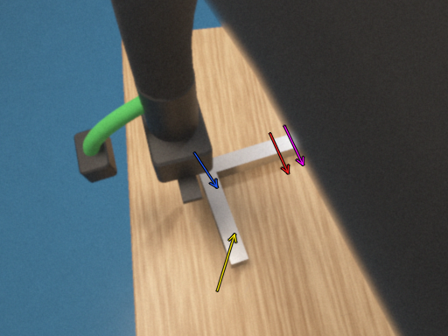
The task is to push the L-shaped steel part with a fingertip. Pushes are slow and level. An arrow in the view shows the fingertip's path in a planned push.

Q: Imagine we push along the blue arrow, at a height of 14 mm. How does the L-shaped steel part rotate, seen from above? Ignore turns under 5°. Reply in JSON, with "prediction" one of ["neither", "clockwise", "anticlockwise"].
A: {"prediction": "anticlockwise"}
